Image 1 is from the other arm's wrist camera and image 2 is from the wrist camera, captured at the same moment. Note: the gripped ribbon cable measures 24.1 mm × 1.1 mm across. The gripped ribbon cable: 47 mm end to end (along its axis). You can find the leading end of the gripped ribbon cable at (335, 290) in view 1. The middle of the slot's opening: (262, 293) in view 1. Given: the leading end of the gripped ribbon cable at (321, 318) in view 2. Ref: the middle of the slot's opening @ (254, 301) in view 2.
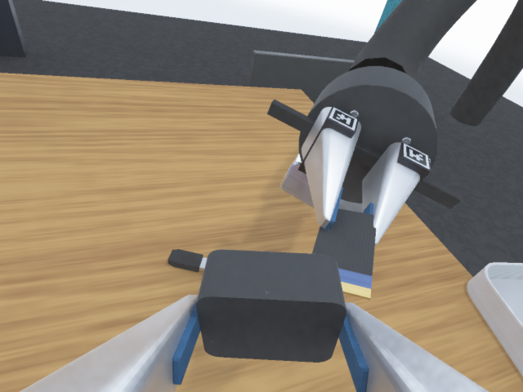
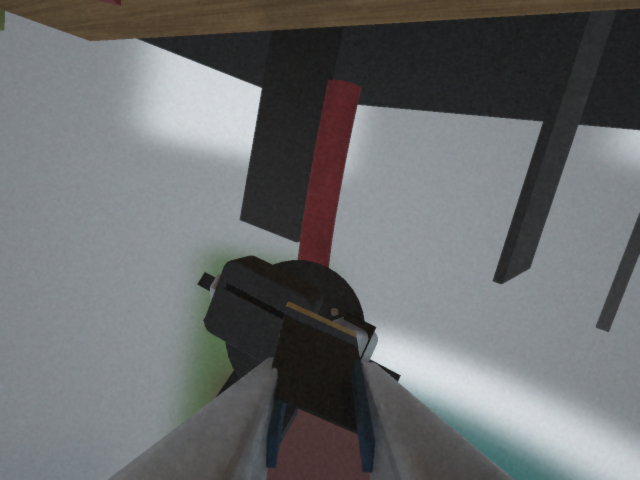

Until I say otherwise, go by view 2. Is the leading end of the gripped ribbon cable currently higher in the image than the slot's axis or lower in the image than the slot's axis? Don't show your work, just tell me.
Lower
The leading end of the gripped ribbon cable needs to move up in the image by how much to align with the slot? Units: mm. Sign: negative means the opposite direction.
1
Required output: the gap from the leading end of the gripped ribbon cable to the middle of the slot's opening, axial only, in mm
10 mm
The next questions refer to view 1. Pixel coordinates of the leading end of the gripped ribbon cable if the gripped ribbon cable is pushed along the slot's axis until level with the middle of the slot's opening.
(340, 314)
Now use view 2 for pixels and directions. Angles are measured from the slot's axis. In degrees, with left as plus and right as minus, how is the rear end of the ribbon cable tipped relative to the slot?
-15.2°
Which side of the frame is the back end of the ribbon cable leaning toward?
Right
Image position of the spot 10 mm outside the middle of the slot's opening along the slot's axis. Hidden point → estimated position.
(241, 307)
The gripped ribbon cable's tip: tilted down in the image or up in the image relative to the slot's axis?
Up
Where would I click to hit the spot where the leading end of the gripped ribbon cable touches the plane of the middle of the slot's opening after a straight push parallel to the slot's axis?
(329, 310)
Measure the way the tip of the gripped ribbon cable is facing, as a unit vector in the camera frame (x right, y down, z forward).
[0.01, -0.22, 0.98]
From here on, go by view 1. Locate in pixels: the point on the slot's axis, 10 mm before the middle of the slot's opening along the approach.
(264, 268)
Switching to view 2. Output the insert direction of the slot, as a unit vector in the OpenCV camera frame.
[0.27, -0.08, 0.96]
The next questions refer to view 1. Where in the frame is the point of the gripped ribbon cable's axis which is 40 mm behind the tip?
(349, 220)
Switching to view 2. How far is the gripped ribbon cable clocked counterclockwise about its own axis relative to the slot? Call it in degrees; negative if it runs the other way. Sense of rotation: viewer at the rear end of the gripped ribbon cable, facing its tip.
-3.9
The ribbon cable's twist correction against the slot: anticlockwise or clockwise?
The twist correction is anticlockwise.
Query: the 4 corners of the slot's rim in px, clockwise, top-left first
(226, 283), (285, 313), (283, 319), (224, 288)
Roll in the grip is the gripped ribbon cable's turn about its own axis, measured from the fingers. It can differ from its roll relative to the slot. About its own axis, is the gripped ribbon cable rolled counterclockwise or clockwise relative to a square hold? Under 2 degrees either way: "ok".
Clockwise
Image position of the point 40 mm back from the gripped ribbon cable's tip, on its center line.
(320, 395)
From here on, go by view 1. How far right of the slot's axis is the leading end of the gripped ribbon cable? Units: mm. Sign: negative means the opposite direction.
25
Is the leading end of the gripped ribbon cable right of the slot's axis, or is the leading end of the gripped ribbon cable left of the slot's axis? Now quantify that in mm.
Right, 25 mm
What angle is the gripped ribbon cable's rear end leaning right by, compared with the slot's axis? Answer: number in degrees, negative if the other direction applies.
17.1
